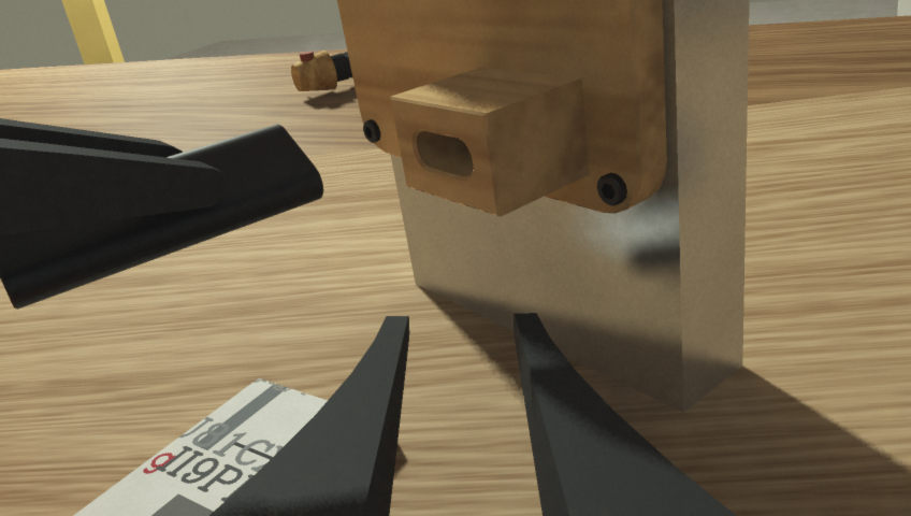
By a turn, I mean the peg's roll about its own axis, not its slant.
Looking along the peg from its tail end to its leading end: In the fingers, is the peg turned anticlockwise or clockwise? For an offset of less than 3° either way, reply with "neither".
Clockwise
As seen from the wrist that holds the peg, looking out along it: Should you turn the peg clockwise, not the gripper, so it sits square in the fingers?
No
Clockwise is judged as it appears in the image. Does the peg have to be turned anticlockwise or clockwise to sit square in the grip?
Anticlockwise
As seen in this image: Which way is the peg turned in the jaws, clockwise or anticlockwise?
Clockwise
